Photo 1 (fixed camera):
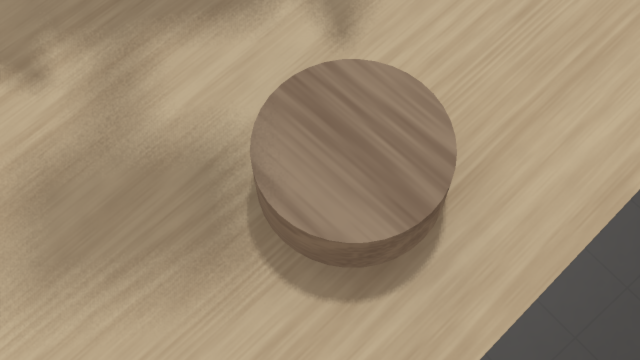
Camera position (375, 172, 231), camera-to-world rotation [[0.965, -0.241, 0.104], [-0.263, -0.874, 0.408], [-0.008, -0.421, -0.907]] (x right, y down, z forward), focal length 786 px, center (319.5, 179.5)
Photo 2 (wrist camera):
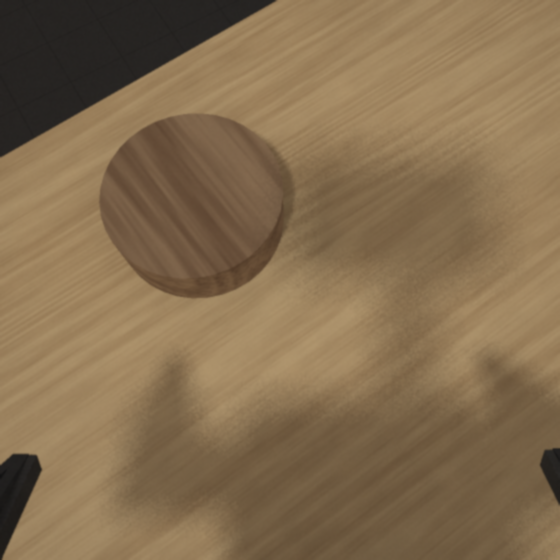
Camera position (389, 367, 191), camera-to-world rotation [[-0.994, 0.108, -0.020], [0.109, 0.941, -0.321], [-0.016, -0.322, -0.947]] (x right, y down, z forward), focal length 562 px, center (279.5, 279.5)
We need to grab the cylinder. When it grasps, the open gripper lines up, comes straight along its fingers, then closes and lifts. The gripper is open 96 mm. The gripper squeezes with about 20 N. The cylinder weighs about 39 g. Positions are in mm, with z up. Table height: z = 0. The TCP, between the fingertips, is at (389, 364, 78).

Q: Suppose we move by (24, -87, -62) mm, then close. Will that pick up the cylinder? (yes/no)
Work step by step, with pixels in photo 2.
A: Open fingertips: (53, 210) and (331, 206)
Their height above the table: 16 mm
Way in: clear.
The fingers overlap it by 12 mm from their tips.
Width at the pads: 60 mm
Once gripped, the pads press on it about 5° from head-on.
Weight: about 39 g
Center of mass: (196, 206)
The pads can hold that.
Answer: yes
